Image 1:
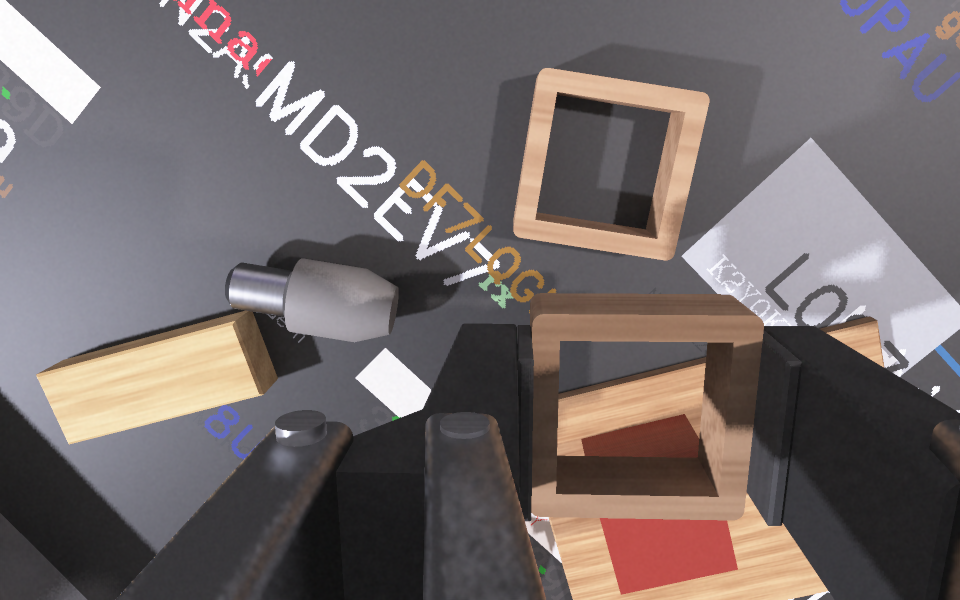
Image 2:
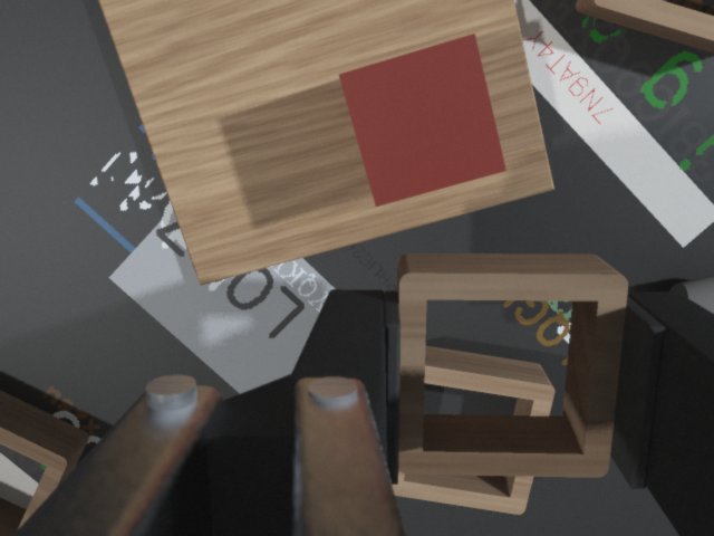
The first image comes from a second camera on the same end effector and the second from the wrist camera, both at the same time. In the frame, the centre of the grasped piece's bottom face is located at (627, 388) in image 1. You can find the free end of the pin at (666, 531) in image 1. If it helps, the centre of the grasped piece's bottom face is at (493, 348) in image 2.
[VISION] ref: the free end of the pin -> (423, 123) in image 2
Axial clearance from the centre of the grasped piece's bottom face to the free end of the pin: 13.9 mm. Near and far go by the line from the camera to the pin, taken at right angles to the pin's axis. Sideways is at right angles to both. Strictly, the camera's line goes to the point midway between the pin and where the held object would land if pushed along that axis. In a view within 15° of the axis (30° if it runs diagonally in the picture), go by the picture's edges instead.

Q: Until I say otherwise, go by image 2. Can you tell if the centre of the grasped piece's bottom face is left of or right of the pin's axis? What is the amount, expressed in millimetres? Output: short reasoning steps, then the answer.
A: Leading end at (493, 348), pin at (423, 123)
Gap along the axis ≈ 13.9 mm
Pushed straight on, it lands at (481, 319)
Its miss has a component of 65.3 px right
Scale that way ≈ 5.63 px/mm
Offset = 65.3 / 5.63 = 11.6 mm
Final answer: Right, 11.6 mm
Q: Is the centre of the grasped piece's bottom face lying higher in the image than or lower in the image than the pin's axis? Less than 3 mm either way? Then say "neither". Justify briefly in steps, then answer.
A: Leading end at (493, 348), pin at (423, 123)
Gap along the axis ≈ 13.9 mm
Pushed straight on, it lands at (481, 319)
Its miss has a component of 195.9 px down in the image
Scale that way ≈ 5.51 px/mm
Offset = 195.9 / 5.51 = 35.6 mm
Final answer: Lower
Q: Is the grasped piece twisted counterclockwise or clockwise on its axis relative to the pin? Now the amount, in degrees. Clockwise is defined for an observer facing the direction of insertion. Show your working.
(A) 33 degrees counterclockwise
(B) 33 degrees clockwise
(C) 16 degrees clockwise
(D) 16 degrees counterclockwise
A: Across its leading end, its midline runs from (396, 347) to (592, 349)
Matched to the pin, that would run from (399, 371) to (591, 323)
So it's rolled about 16° clockwise
Final answer: C
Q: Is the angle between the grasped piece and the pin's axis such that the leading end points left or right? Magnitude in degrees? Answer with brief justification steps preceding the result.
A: Leading end at (493, 348)
10 mm back along its center line: (504, 373)
If it were straight, that would be at (504, 373)
The difference has a component of 0.0 px left
At about 6.71 px/mm, that's 0.0 / 6.71 = 0.0 mm
Its rear end leans asin(0.0 / 10) = 0° that way
Final answer: 0 degrees
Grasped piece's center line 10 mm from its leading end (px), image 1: (639, 414)
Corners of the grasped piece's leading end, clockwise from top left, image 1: (530, 292), (737, 293), (719, 479), (527, 476)
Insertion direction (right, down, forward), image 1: [0.04, -0.26, 0.97]
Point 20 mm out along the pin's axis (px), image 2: (432, 130)
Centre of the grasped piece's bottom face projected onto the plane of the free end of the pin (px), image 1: (615, 359)
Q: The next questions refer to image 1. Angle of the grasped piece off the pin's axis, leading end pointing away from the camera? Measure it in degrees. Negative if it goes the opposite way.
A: 0
